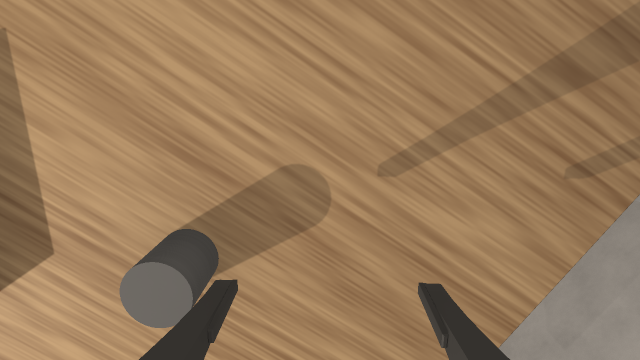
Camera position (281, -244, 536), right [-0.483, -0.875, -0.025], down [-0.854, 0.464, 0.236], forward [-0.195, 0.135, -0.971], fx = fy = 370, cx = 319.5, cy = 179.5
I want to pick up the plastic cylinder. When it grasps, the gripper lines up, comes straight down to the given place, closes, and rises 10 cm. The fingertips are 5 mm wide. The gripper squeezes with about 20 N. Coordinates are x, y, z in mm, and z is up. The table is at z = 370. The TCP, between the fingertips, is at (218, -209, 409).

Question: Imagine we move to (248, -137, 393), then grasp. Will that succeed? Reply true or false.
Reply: true

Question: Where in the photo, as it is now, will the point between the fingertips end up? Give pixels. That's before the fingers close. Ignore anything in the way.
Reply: (147, 281)

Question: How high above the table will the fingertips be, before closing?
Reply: 23 mm

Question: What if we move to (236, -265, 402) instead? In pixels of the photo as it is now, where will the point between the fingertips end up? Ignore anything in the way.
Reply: (437, 172)

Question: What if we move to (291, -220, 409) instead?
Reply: (252, 99)

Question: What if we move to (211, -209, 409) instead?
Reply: (335, 300)
